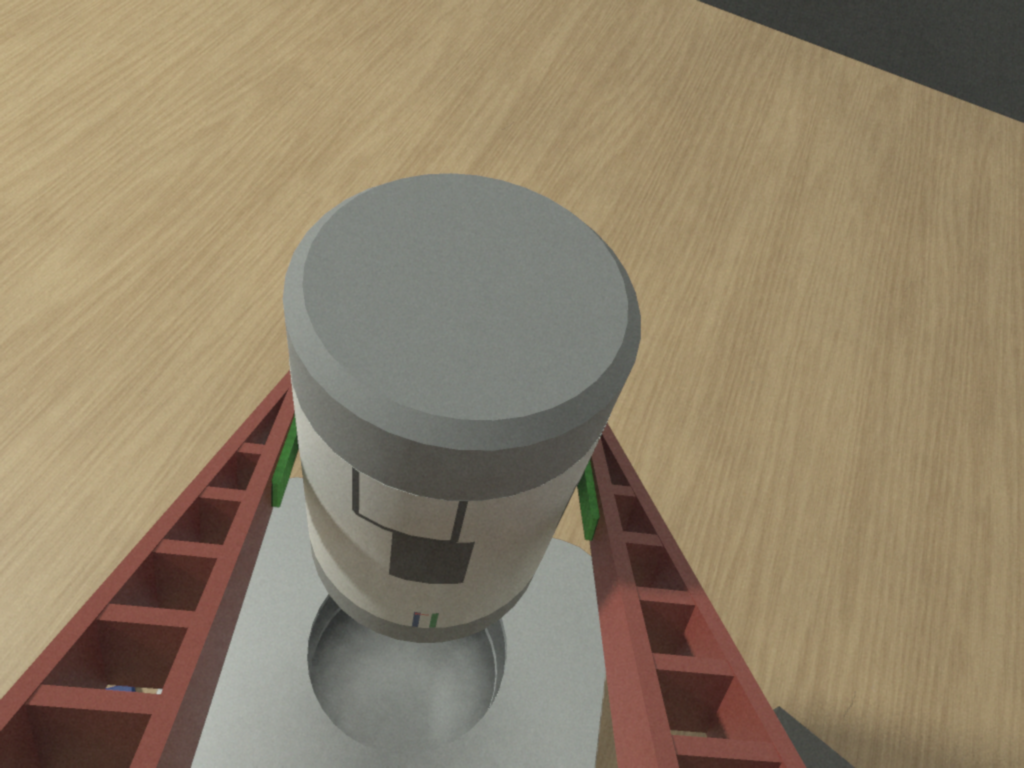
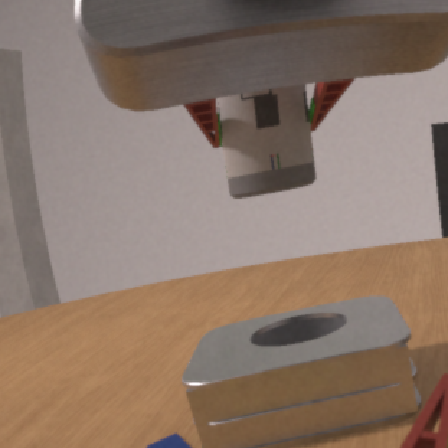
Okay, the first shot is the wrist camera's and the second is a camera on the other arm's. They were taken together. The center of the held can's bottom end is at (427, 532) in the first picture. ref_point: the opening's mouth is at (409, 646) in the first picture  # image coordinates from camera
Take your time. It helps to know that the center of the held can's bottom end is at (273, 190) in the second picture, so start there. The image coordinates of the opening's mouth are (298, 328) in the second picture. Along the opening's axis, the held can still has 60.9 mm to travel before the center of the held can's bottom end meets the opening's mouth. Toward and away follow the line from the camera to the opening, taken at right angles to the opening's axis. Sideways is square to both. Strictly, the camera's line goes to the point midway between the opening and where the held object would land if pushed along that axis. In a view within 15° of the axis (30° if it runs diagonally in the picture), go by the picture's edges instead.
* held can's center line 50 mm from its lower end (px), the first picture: (459, 347)
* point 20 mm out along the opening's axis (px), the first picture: (414, 616)
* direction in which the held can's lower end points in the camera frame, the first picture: [-0.16, 0.57, 0.81]
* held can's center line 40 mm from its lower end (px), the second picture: (261, 97)
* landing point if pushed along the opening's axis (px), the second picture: (297, 328)
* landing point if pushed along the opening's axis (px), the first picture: (407, 646)

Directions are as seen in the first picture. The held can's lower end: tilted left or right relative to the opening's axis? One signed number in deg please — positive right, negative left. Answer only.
0

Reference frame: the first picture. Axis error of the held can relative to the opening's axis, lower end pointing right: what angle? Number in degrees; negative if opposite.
0

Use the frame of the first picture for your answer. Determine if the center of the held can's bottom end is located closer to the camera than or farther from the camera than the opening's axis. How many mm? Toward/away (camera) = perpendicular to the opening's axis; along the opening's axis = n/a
closer, 0.1 mm

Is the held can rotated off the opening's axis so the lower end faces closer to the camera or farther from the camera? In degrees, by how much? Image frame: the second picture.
0 degrees

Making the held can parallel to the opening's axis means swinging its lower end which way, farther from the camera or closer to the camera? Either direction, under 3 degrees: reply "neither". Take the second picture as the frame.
neither
